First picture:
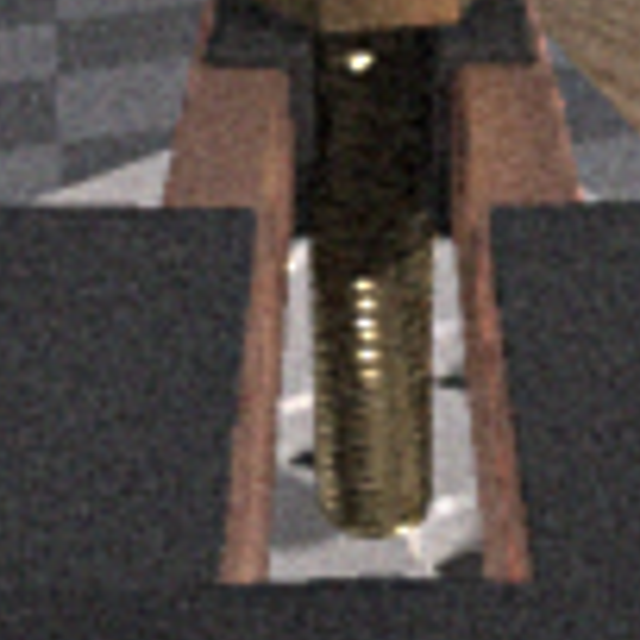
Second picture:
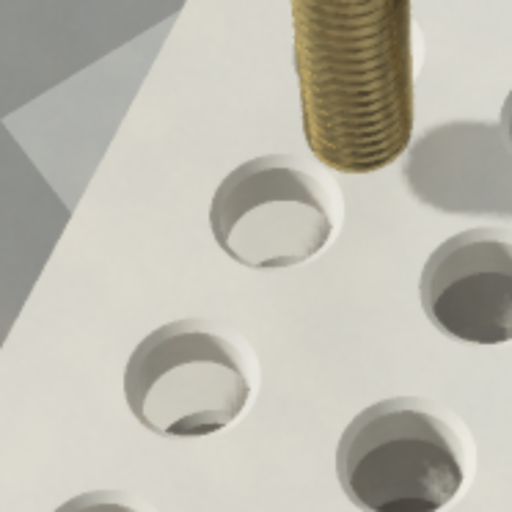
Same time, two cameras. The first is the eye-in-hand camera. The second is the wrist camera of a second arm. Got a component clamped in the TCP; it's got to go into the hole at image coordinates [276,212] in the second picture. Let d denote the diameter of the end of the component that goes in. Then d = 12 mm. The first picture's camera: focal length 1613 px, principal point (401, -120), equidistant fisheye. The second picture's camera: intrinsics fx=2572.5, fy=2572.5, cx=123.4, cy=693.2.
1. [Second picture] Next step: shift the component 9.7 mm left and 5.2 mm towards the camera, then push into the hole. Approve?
Yes. It's already straight, so go ahead.
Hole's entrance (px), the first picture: (479, 537)
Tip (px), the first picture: (374, 504)
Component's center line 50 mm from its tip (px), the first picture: (369, 66)
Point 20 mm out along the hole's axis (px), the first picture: (484, 389)
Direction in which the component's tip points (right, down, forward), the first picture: [0.00, 0.94, 0.33]
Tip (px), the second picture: (359, 128)
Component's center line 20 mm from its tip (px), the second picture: (351, 19)
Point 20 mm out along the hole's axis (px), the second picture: (263, 110)
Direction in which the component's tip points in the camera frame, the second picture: [0.12, 0.34, 0.93]
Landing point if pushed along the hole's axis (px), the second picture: (361, 160)
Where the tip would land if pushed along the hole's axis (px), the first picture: (375, 549)
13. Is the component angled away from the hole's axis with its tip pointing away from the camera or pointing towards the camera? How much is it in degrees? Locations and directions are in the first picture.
0°
